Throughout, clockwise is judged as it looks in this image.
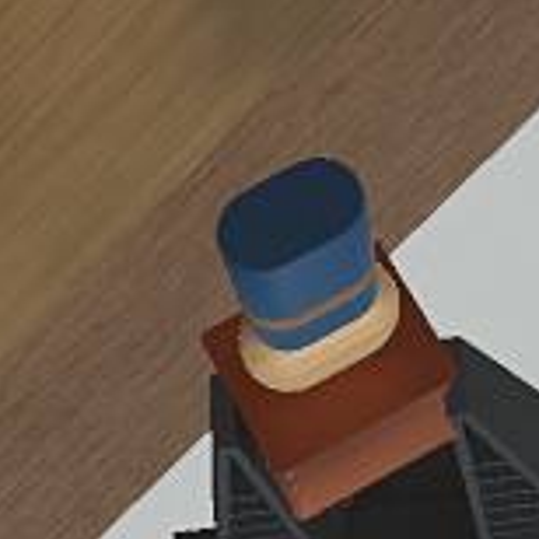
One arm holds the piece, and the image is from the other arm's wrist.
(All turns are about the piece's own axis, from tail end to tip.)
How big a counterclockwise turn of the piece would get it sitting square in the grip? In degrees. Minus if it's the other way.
-23
